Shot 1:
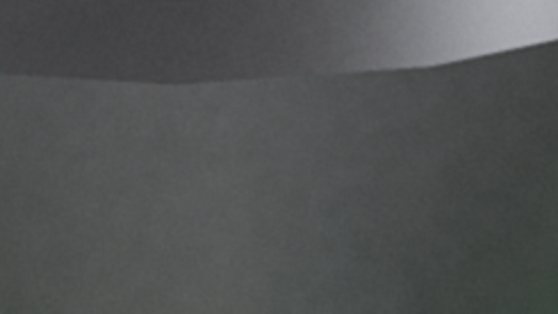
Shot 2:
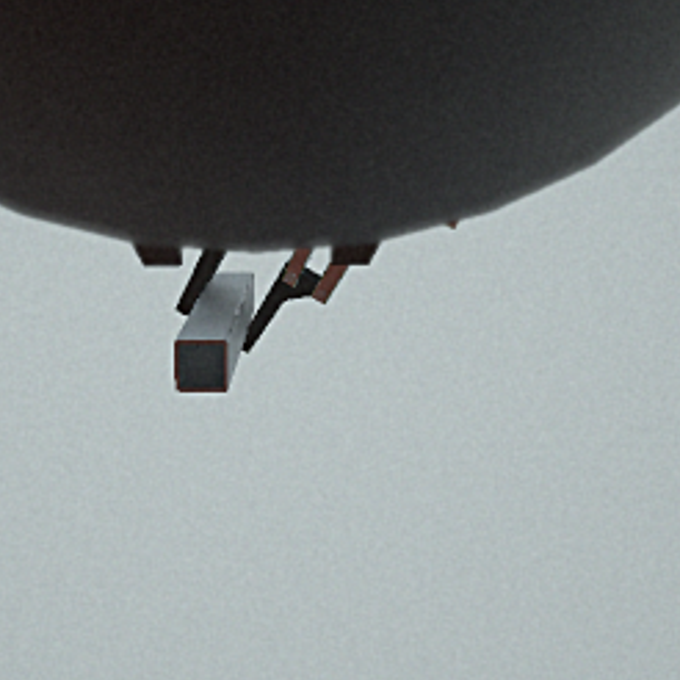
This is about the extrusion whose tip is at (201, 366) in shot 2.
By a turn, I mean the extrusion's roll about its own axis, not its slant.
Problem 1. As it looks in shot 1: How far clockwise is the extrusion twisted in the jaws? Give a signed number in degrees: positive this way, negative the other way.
30
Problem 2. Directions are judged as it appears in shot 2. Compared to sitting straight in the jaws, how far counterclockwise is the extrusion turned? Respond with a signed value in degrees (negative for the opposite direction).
30
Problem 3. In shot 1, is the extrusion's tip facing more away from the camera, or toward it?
Away
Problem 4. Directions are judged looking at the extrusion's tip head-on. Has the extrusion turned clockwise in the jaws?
No
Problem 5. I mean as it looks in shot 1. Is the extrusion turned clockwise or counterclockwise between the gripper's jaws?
Clockwise
